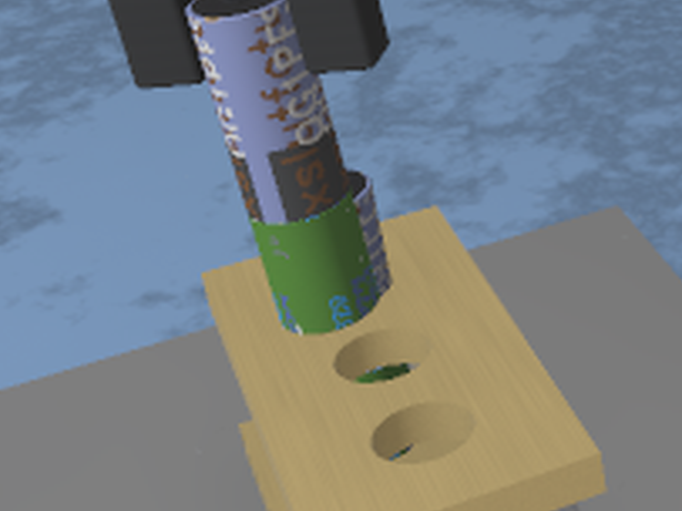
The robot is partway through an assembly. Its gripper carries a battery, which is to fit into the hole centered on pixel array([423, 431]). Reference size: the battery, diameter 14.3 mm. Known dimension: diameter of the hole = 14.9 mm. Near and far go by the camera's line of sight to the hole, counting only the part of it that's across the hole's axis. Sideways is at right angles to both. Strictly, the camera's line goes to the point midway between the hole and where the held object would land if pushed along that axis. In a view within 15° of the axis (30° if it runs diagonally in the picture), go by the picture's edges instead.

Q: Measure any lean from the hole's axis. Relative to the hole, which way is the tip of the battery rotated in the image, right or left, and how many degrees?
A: Right, 3 degrees
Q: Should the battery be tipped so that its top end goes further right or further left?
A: right
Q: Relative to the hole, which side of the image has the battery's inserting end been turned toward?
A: Right
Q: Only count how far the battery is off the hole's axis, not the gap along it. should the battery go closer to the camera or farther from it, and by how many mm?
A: closer to the camera, 12 mm
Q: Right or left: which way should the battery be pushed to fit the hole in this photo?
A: It should be pushed to the right.
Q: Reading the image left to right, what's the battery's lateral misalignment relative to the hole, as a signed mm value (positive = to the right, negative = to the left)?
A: -9 mm
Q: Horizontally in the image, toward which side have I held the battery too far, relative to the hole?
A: The left.
